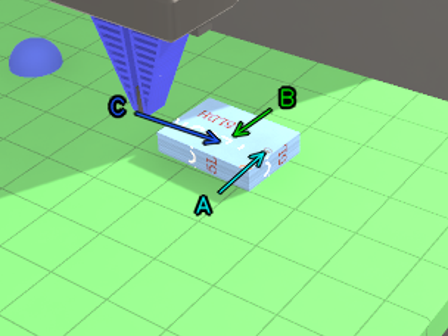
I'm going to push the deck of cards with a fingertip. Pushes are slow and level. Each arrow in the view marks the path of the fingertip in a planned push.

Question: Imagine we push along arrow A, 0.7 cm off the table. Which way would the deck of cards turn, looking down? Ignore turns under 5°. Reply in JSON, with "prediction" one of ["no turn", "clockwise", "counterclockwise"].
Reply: {"prediction": "counterclockwise"}
